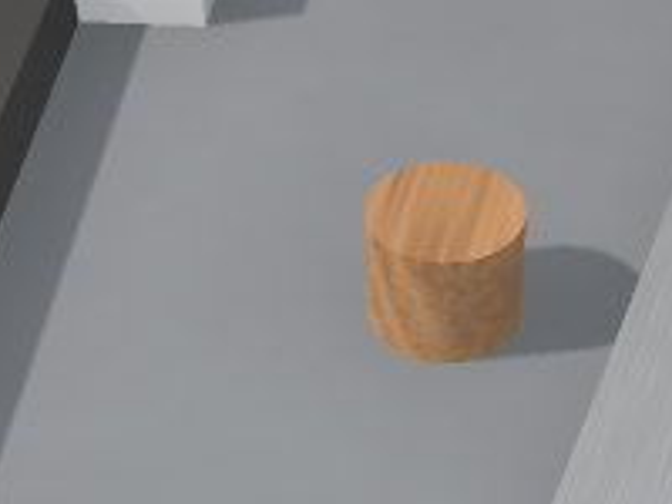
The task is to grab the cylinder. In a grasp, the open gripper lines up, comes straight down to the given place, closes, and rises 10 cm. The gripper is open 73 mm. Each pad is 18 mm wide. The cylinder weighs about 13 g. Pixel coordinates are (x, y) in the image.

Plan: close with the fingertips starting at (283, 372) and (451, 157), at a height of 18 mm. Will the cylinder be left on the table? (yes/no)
no
